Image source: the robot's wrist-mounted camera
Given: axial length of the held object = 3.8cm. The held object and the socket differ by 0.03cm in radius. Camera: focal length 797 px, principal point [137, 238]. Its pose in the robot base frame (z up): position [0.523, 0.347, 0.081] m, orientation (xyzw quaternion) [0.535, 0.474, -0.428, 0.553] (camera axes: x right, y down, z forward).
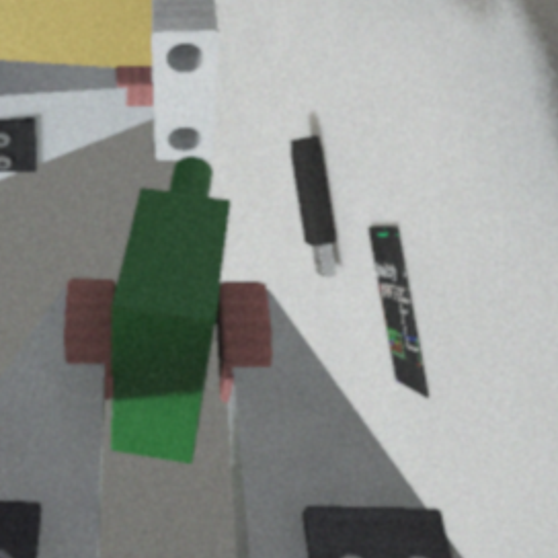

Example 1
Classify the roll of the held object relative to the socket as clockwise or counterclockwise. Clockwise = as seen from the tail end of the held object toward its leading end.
Clockwise

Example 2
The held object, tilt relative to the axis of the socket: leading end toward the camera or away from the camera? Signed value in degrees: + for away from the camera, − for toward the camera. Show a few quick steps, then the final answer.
If it were straight, the held object would be seen about 50° from end-on
It's seen about 45° from end-on
Its tail end leans 50 - 45 = 5° toward the camera, so its leading end points away from the camera
So: 5

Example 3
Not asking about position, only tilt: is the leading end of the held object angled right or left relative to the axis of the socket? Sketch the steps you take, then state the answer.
Leading end at [189, 213]
30 mm back along its center line: [164, 349]
If it were straight, that would be at [194, 361]
The difference has a component of 29.5 px left
At about 6.48 px/mm, that's 29.5 / 6.48 = 4.6 mm
Its tail end leans asin(4.6 / 30) = 9° that way, so its leading end points right
So: Right

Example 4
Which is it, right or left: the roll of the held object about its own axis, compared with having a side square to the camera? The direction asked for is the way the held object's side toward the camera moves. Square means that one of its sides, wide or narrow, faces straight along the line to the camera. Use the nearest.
Left

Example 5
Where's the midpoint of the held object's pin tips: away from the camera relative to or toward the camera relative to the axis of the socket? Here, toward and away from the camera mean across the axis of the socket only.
Away

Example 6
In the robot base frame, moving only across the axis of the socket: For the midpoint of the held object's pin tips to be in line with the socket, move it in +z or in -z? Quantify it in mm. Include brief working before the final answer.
Move right ≈ 0.0 mm, along [0.14, 0.10, -0.99]
Move away from the camera ≈ -0.9 mm, along [0.67, -0.74, 0.02]
z: 0.0 × -0.99 + -0.9 × 0.02 = 0.0 mm
So: 0.0 mm

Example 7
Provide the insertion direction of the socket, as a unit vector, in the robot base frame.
[-0.73, -0.66, -0.17]

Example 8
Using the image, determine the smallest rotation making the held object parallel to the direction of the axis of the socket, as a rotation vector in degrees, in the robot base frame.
[-5, 7, -6]

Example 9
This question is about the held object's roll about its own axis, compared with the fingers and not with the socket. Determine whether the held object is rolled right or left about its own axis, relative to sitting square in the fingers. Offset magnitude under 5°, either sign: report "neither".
neither

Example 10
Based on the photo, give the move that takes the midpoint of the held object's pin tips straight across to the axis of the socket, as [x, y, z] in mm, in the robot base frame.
[-0.6, 0.6, 0.0]
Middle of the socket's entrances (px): [184, 100]
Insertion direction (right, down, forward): [0.01, -0.79, 0.62]
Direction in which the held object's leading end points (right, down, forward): [0.17, -0.72, 0.68]
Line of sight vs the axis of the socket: 42°
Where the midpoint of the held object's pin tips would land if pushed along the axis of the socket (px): [184, 104]
